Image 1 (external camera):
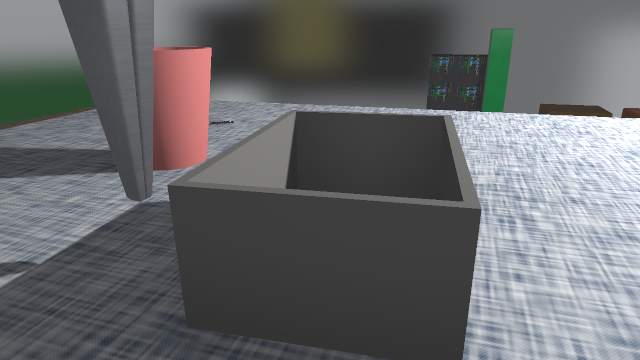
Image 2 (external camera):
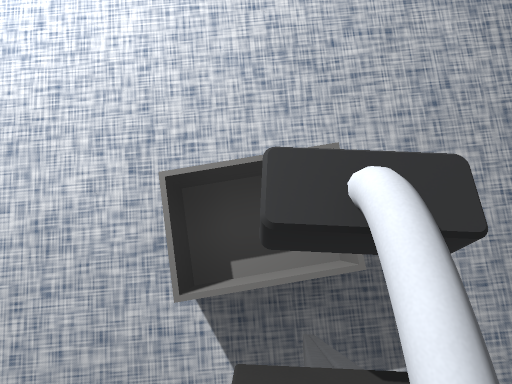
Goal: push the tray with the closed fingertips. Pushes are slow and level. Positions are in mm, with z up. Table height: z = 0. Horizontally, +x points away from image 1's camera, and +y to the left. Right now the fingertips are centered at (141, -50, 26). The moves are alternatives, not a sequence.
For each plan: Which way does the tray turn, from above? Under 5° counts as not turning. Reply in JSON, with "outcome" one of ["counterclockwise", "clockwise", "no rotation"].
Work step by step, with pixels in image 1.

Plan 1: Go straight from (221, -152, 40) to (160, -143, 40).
Center of mass: (348, 210)
Path: (360, 124) to (353, 152)
The line of the push goes through the center of mass.
That leaves almost no lever to turn it.
Answer: {"outcome": "no rotation"}

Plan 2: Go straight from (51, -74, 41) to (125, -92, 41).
Center of mass: (348, 210)
Path: (76, 285) to (226, 175)
Looking along the push, its line passes 43 mm left of the center of mass.
Pushing on the left turns it clockwise.
Answer: {"outcome": "clockwise"}

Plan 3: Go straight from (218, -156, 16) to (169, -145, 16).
Center of mass: (348, 210)
Path: (367, 164) to (355, 194)
Looking along the push, its line passes 1 mm right of the center of mass.
That leaves almost no lever to turn it.
Answer: {"outcome": "no rotation"}
